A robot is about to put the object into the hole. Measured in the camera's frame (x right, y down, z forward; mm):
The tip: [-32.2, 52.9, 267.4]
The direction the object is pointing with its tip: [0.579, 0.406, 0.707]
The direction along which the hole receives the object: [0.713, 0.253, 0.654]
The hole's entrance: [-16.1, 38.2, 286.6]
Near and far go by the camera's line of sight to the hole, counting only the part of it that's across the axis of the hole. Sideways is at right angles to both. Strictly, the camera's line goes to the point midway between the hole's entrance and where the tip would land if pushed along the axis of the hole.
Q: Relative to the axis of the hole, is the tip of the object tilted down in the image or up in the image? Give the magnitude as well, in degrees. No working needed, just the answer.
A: down, 9°
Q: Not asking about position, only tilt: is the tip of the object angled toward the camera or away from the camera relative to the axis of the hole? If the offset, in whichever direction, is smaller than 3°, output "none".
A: away
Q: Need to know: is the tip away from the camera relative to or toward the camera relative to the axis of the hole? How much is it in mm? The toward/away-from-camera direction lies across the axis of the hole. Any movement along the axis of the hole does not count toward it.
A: toward, 3.2 mm
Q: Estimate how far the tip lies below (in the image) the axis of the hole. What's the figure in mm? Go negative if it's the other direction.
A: 20.6
